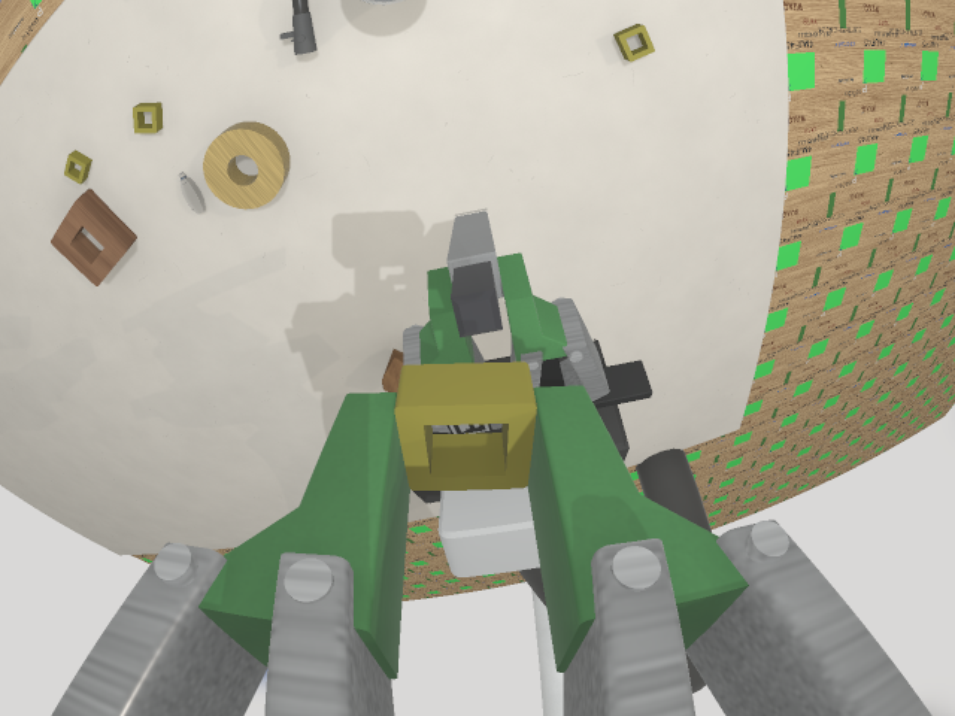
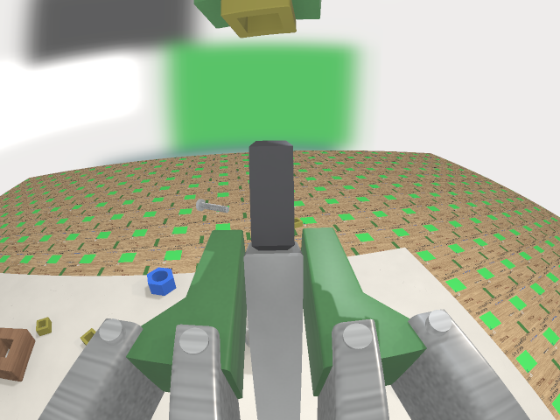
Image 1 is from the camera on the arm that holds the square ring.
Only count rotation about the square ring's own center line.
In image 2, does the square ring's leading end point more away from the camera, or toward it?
Toward
